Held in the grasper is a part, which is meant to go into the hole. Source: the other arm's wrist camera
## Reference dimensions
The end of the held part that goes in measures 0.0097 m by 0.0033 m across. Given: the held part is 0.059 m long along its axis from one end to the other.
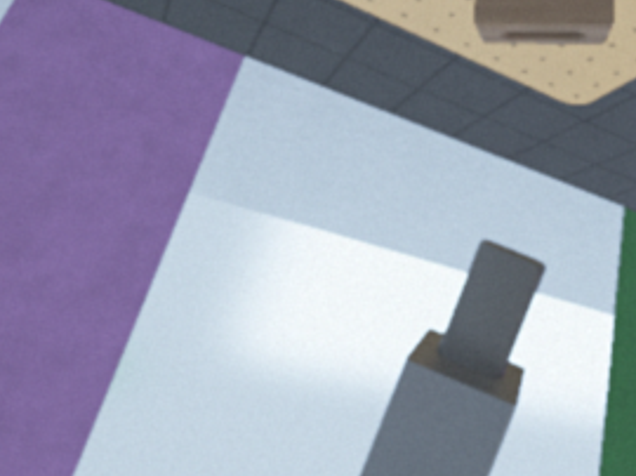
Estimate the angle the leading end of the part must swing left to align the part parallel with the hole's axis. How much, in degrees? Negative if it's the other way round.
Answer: 21
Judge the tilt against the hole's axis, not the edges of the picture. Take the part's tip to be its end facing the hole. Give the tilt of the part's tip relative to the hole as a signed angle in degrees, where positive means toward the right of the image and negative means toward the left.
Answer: +21°
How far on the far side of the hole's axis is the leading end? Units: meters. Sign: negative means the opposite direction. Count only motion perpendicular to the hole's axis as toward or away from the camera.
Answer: -0.0004
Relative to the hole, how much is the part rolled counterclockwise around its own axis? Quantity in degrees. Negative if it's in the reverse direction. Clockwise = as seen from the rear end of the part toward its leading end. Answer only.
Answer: 2
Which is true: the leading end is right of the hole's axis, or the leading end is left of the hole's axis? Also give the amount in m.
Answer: 0.0039 m left
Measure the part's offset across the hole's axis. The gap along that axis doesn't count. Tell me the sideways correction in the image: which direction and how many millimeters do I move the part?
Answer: Right, 3.9 mm
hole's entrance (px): (543, 36)
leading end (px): (514, 252)
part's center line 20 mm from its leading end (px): (460, 387)
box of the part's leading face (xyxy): [482, 238, 545, 265]
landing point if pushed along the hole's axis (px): (515, 35)
